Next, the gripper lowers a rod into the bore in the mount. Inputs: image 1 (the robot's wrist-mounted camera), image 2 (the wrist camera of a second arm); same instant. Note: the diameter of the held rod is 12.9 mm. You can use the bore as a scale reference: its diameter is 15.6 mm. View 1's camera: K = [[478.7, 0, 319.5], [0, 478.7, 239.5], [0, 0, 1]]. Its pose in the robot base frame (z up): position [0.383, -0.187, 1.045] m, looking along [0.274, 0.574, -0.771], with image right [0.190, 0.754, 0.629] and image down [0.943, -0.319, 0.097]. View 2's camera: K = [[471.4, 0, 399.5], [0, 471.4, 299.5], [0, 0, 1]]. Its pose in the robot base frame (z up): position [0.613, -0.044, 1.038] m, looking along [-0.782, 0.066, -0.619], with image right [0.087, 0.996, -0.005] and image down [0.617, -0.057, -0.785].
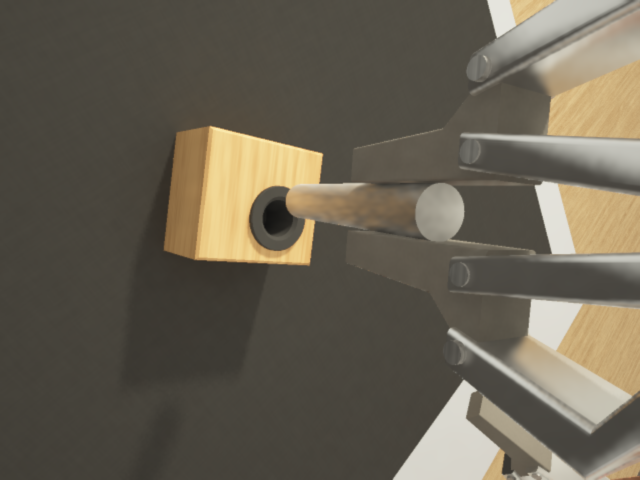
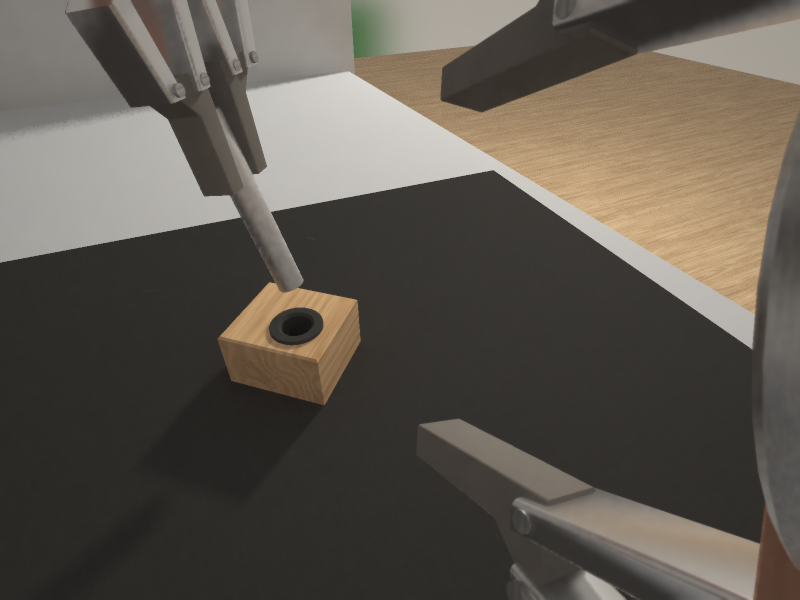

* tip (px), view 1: [301, 201]
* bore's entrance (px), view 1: [280, 218]
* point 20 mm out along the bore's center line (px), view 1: [309, 221]
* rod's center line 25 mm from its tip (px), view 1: [328, 203]
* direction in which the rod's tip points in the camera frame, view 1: [-0.39, -0.10, 0.92]
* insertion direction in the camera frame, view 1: [-0.63, -0.10, 0.77]
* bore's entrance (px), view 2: [296, 323]
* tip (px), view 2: [291, 284]
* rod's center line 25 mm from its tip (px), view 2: [269, 241]
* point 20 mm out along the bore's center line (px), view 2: [290, 292]
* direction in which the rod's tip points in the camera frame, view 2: [0.28, 0.79, 0.55]
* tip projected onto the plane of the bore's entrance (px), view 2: [296, 313]
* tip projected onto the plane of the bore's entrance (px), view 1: [274, 199]

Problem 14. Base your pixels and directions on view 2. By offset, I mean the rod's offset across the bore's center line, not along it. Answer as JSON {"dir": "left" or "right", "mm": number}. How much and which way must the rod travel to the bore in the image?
{"dir": "left", "mm": 1.1}

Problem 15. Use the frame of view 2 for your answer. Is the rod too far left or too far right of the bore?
right

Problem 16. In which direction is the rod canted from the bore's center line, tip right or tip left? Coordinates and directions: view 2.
right

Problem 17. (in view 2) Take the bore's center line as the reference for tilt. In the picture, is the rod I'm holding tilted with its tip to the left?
No

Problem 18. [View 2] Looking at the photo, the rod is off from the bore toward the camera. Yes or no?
No

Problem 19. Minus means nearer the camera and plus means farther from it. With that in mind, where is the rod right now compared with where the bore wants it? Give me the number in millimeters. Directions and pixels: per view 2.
+8.4 mm

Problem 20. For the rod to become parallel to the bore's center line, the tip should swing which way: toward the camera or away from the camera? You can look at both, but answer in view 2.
away

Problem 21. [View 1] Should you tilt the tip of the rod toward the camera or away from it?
toward

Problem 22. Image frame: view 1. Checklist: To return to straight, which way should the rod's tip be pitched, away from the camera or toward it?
The tip should be pitched 16° toward the camera.
